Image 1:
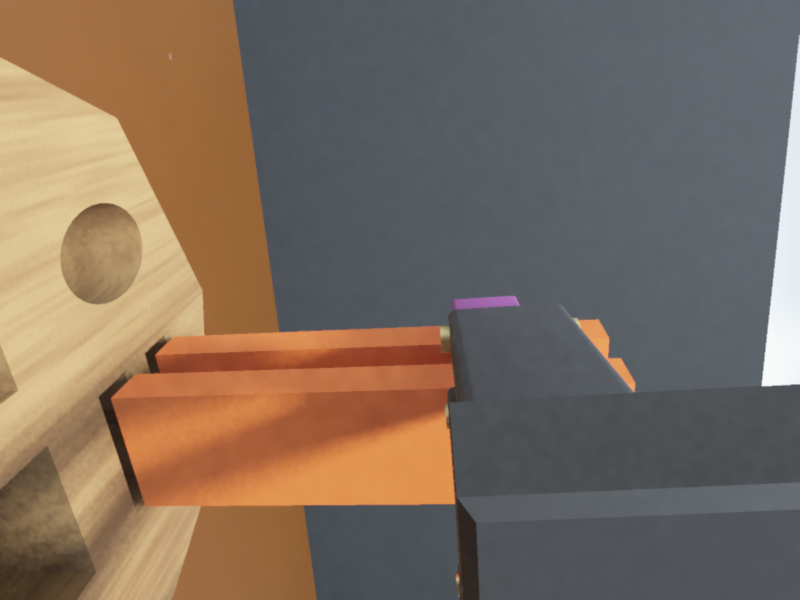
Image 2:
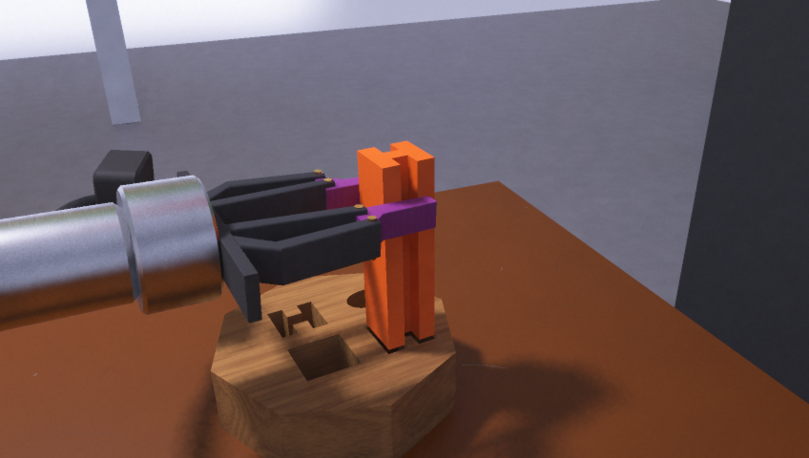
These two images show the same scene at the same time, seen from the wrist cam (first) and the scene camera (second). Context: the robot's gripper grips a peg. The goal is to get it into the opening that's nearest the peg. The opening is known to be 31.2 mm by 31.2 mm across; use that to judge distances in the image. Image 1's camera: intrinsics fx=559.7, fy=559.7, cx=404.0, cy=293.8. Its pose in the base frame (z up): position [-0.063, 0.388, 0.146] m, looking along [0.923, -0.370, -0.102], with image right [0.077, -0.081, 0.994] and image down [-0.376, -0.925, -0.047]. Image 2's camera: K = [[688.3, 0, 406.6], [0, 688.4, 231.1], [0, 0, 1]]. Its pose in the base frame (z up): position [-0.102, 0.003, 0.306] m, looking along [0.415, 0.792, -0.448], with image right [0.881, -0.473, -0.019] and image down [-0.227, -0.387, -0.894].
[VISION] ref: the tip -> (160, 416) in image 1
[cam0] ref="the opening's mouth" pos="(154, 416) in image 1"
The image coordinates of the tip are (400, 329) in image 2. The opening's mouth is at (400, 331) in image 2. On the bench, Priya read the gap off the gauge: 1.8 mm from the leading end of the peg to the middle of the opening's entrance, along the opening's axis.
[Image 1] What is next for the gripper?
It's lined up and straight, so push it straight in.
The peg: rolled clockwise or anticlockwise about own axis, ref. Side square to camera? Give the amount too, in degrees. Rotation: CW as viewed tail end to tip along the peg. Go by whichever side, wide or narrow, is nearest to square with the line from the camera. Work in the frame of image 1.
Anticlockwise, 34°
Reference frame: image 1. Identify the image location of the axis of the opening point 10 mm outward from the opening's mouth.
(191, 415)
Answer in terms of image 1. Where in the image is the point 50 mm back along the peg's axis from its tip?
(352, 411)
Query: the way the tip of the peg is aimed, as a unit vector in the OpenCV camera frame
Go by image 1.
[-0.99, 0.05, 0.10]
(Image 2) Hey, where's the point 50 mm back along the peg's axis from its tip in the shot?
(398, 256)
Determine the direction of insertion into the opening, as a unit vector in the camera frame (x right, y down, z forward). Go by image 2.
[0.02, 0.89, 0.45]
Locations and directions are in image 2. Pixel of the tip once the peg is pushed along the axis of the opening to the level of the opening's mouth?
(400, 331)
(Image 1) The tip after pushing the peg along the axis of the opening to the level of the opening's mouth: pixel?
(153, 416)
